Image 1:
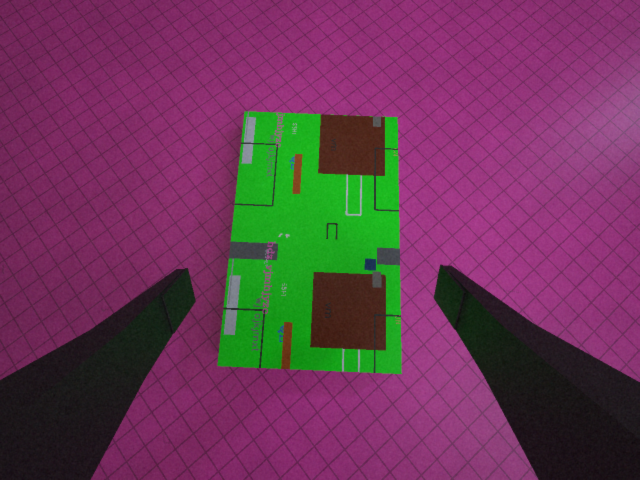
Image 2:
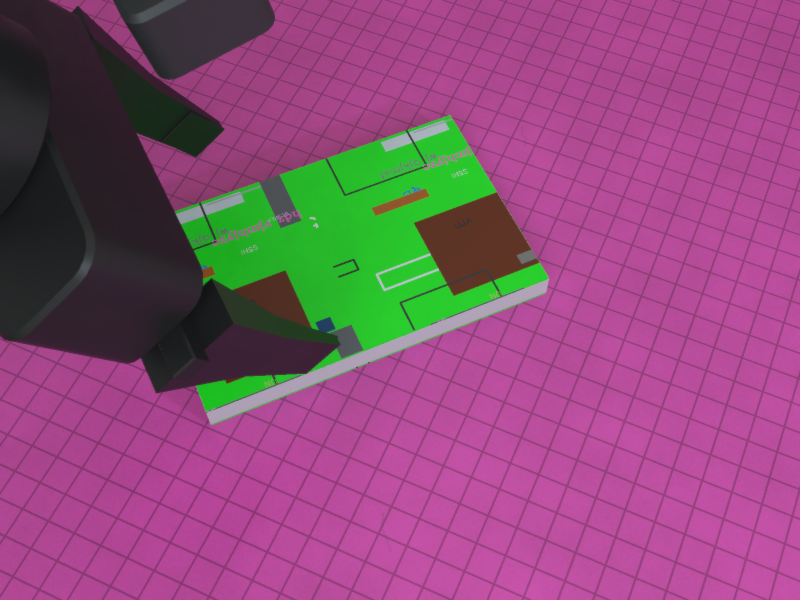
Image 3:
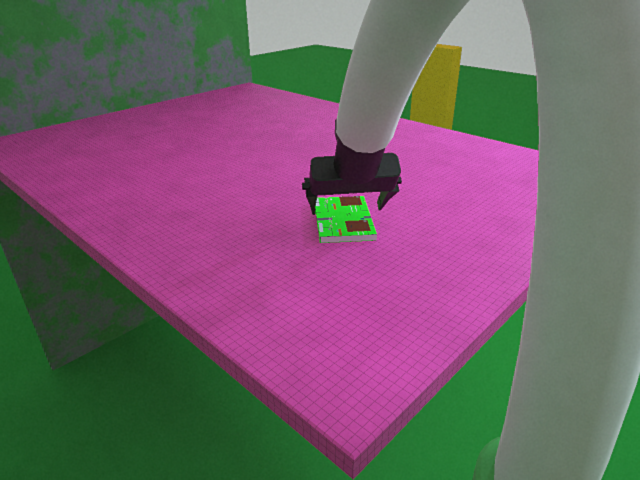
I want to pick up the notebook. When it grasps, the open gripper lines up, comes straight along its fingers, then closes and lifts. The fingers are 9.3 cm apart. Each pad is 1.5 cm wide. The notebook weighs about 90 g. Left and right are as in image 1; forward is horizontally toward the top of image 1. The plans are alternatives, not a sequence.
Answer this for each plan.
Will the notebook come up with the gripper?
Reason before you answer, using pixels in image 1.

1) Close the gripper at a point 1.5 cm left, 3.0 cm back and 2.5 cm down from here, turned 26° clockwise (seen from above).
Open fingertips: (194, 306) and (377, 399)
Their height above the table: 0.9 cm
Way in: clear.
The fingers overlap it by 0.7 cm from their tips.
They meet a corner or a slope.
That's too steep for friction to hold.
Answer: No.

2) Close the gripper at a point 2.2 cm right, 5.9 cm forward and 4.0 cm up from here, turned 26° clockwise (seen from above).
Open fingertips: (243, 4) and (555, 129)
Their height above the table: 7.5 cm
Way in: clear.
Between the pads: nothing. They close 10.4 cm to the side of it.
Answer: No.

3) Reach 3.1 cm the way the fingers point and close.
Open fingertips: (219, 249) and (410, 246)
Their height above the table: 0.9 cm
Way in: clear.
The fingers overlap it by 0.7 cm from their tips.
Width at the pads: 8.1 cm
Once gripped, the pads press on it about 5° from head-on.
Weight: about 90 g
Center of mass: (315, 232)
The pads can hold that.
Answer: Yes.

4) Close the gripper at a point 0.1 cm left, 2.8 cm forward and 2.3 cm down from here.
Open fingertips: (218, 226) and (409, 225)
Their height above the table: 1.1 cm
Way in: clear.
The fingers overlap it by 0.5 cm from their tips.
Width at the pads: 8.1 cm
Once gripped, the pads press on it about 5° from head-on.
Weight: about 90 g
Center of mass: (315, 232)
The pads can hold that.
Answer: Yes.

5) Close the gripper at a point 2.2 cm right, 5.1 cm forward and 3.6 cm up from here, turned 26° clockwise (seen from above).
Open fingertips: (246, 38) and (546, 162)
Their height above the table: 7.1 cm
Way in: clear.
Between the pads: nothing. They close 6.8 cm short of it.
Answer: No.

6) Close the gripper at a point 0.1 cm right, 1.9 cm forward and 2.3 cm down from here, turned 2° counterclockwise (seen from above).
Open fingertips: (219, 248) and (413, 240)
Their height above the table: 1.2 cm
Way in: clear.
The fingers overlap it by 0.4 cm from their tips.
Width at the pads: 8.1 cm
Once gripped, the pads press on it about 5° from head-on.
Weight: about 90 g
Center of mass: (315, 232)
The pads can hold that.
Answer: Yes.
